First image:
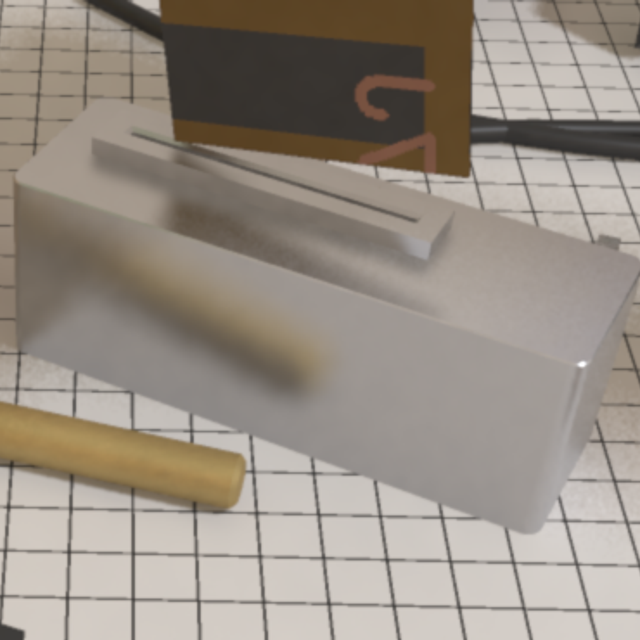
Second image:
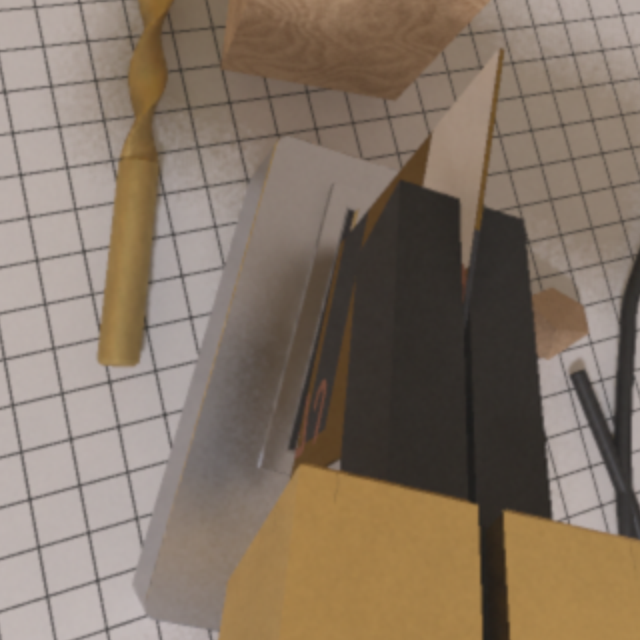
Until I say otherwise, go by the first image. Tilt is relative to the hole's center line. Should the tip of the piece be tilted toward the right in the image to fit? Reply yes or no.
no
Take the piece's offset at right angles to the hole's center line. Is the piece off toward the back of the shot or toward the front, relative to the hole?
Toward the front
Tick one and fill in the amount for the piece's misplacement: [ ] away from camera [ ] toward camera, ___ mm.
Toward camera, 3.6 mm
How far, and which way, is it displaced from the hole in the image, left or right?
7.7 mm right
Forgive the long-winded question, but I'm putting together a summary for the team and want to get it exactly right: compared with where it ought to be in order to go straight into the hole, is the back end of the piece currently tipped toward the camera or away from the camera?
Away
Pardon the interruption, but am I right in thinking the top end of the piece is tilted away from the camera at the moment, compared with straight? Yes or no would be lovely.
Yes
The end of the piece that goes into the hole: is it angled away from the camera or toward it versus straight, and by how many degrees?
Toward the camera, 3°
